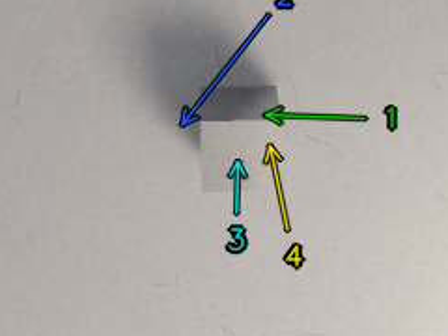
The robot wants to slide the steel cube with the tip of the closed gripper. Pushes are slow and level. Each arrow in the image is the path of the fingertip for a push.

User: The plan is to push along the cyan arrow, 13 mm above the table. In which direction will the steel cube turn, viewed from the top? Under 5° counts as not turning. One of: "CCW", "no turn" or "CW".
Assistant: no turn
